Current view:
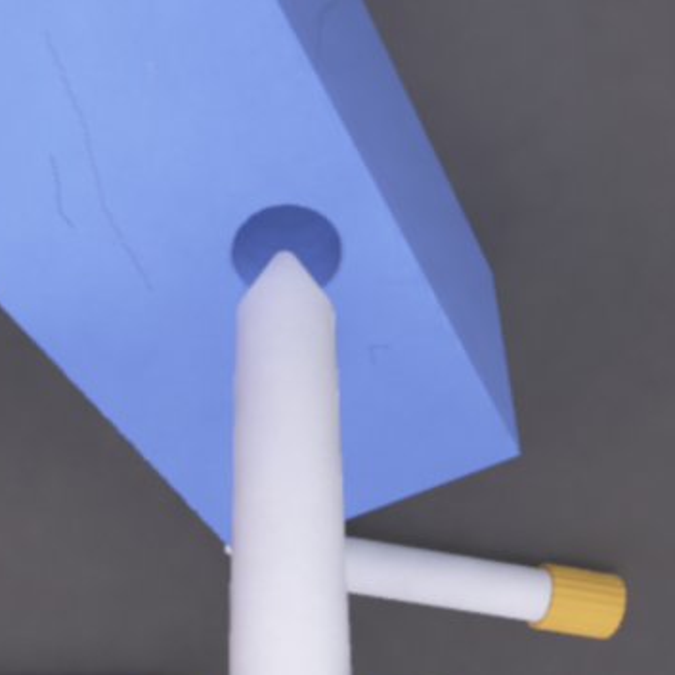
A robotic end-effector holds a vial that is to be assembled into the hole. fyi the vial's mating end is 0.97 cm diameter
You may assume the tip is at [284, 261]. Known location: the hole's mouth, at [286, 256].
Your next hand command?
It's lined up and straight, so slide it straight in.
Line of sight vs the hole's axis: 37°
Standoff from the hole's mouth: 1.2 mm
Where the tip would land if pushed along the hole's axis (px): [284, 253]
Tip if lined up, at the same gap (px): [286, 264]
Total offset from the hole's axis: 0.4 mm
